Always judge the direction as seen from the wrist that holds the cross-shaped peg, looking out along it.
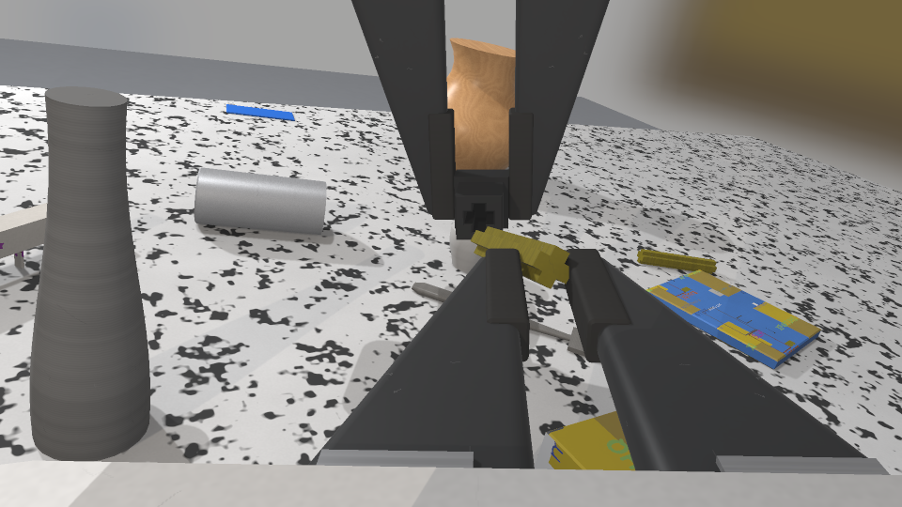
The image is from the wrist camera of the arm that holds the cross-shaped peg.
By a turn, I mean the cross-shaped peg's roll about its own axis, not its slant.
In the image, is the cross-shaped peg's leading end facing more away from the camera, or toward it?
away
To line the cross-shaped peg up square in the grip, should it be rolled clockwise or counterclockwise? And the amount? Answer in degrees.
counterclockwise, 29.0°
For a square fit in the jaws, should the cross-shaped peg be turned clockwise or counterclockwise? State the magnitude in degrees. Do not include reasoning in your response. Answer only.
counterclockwise, 29.0°
